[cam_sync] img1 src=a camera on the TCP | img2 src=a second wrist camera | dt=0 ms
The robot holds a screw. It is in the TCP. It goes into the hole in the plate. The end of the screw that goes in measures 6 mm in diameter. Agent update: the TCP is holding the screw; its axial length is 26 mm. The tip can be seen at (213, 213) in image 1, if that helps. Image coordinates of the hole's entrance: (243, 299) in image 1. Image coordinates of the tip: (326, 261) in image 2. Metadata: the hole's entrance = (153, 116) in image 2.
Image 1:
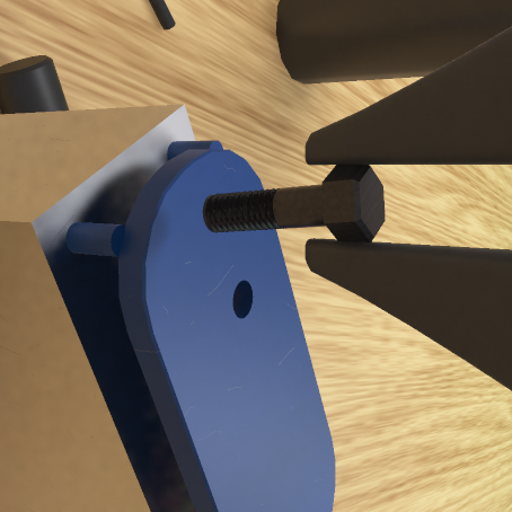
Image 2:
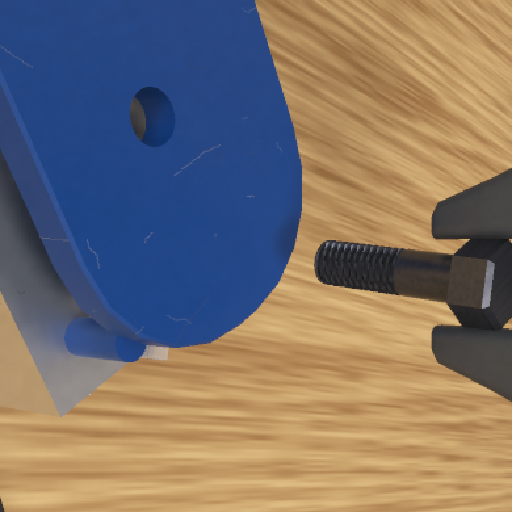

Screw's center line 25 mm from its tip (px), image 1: (368, 201)
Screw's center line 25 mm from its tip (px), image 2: (503, 285)
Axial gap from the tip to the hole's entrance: 8.5 mm
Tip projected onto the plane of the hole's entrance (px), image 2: (276, 260)
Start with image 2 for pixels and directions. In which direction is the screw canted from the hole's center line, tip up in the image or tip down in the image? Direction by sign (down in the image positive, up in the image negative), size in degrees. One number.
-5
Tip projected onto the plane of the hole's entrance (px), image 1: (168, 211)
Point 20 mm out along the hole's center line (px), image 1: (345, 310)
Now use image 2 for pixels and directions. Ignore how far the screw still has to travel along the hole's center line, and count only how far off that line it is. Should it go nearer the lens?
Yes
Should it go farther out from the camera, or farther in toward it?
Farther in toward the camera, 20.9 mm.
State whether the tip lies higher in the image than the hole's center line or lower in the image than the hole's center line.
Lower
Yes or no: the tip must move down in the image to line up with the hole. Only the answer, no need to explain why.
No
